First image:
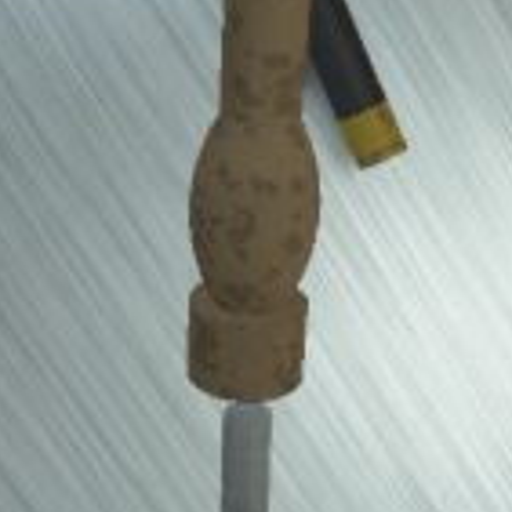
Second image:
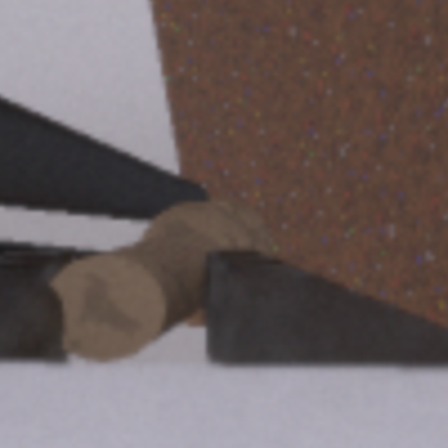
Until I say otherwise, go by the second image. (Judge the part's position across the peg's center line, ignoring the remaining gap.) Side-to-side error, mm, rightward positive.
-1.1 mm
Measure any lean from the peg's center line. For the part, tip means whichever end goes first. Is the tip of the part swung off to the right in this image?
Yes.
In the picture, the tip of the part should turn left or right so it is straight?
left
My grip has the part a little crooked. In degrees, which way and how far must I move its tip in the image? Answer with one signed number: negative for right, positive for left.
11°
